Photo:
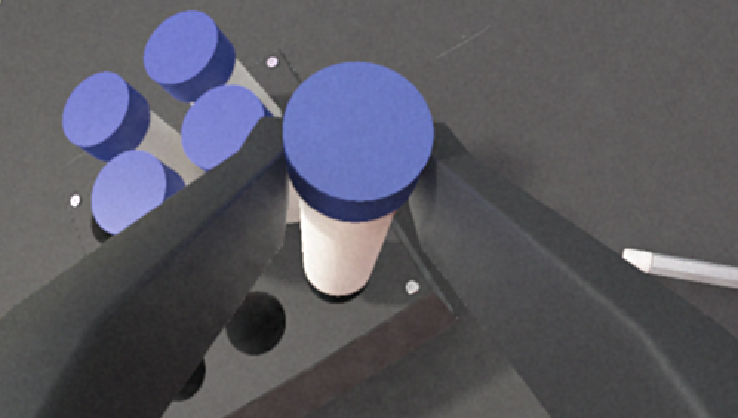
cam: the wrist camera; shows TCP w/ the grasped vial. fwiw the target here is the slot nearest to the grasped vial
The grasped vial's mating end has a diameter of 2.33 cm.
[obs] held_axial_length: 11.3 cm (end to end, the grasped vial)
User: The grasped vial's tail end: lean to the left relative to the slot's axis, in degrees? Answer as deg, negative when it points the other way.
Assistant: -19
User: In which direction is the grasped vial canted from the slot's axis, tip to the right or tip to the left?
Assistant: Left
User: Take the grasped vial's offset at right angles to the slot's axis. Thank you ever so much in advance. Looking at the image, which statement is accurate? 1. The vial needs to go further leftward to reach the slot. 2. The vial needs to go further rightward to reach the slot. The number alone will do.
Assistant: 1
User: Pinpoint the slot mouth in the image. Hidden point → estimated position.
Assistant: (338, 270)
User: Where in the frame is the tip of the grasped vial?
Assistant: (338, 262)
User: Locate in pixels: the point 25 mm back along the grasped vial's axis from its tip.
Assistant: (341, 244)
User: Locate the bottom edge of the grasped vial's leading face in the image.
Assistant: (338, 292)
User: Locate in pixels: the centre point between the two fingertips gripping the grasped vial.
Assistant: (351, 161)
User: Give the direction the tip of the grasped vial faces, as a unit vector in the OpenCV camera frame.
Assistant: [0.00, 0.36, 0.93]
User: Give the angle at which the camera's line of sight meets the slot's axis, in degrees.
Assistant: 21
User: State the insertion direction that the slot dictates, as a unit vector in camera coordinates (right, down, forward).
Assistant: [0.32, 0.36, 0.88]
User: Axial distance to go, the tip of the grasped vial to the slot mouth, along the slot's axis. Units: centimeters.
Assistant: 1.3 cm
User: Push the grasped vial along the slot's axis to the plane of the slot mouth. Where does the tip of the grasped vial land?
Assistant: (349, 270)
